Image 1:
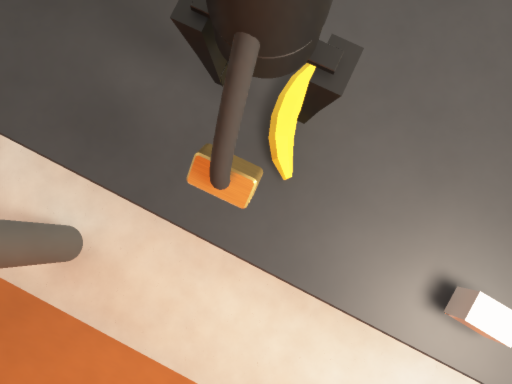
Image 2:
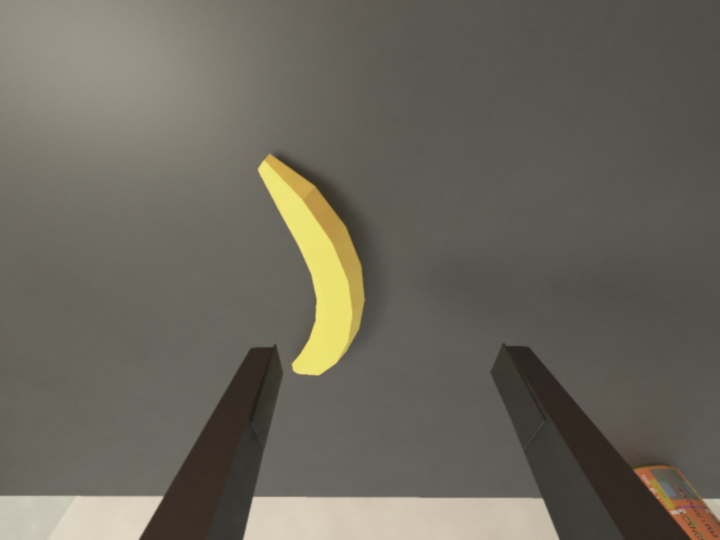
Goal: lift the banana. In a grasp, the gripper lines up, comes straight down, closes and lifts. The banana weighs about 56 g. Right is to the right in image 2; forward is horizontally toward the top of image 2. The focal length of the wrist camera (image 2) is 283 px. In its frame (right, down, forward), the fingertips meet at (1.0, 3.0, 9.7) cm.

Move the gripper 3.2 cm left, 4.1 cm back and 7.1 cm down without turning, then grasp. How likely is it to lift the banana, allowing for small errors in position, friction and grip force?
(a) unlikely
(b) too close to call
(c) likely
c
